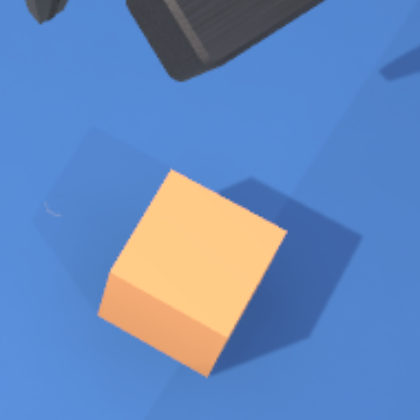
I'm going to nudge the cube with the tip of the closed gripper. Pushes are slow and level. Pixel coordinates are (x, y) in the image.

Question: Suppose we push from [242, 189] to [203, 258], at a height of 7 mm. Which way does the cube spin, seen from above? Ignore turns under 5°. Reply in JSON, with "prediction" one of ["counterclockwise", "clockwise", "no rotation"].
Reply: {"prediction": "no rotation"}

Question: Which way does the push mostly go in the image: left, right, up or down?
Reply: down
